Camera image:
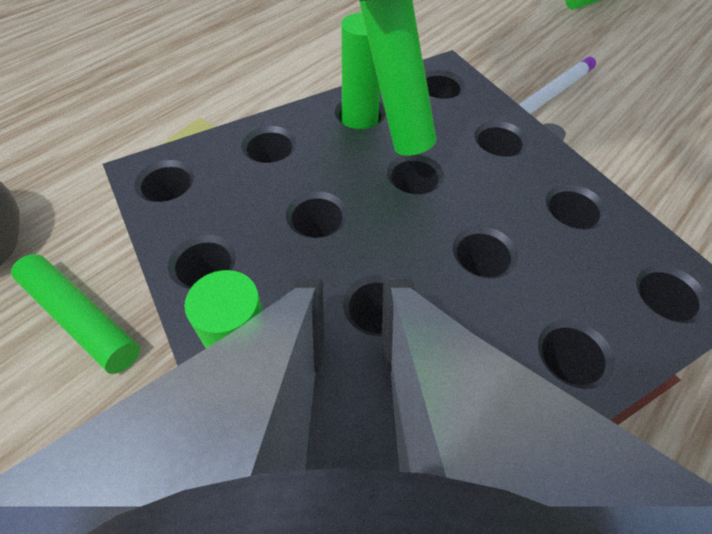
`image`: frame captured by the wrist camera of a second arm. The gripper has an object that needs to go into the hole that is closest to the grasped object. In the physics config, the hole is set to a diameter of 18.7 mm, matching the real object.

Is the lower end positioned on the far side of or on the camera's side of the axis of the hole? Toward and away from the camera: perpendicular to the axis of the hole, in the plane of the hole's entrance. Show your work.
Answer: Lower end at (415, 143), hole at (415, 173)
Gap along the axis ≈ 10.8 mm
Pushed straight in, it lands at (411, 165)
Its miss has a component of 7.9 px away from the camera
Scale that way ≈ 1.78 px/mm
Offset = 7.9 / 1.78 = 4.4 mm
Final answer: Far side

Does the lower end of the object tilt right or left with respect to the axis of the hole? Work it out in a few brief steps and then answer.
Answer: Lower end at (415, 143)
30 mm back along its center line: (398, 64)
If it were straight, that would be at (426, 70)
The difference has a component of 28.7 px left
At about 3.05 px/mm, that's 28.7 / 3.05 = 9.4 mm
Its top leans asin(9.4 / 30) = 18° that way, so its lower end points right
Final answer: Right

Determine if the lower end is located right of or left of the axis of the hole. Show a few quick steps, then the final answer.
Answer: Lower end at (415, 143), hole at (415, 173)
Gap along the axis ≈ 10.8 mm
Pushed straight in, it lands at (411, 165)
Its miss has a component of 5.0 px left
Scale that way ≈ 2.56 px/mm
Offset = 5.0 / 2.56 = 2.0 mm
Final answer: Left

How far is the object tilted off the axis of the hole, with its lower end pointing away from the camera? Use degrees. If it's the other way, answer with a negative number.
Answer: -10

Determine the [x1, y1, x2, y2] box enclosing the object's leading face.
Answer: [394, 132, 436, 155]

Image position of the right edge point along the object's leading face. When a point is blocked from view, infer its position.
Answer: (436, 140)

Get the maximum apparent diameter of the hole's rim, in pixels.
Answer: 48

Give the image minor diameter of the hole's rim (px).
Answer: 34

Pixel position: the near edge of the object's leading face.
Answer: (411, 155)

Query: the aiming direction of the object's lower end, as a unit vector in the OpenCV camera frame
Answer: [0.26, 0.71, 0.65]

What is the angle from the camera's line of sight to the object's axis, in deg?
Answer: 62

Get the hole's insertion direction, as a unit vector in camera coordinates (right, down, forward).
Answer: [-0.02, 0.57, 0.82]

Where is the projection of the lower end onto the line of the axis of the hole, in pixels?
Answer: (419, 152)

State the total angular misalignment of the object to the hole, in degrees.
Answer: 21
